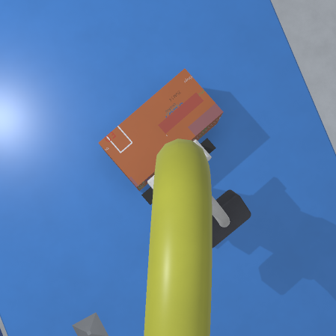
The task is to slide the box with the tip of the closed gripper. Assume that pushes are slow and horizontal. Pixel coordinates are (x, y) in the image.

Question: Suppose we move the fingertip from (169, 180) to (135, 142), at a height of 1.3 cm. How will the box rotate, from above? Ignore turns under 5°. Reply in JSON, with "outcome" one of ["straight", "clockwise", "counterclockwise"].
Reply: {"outcome": "clockwise"}
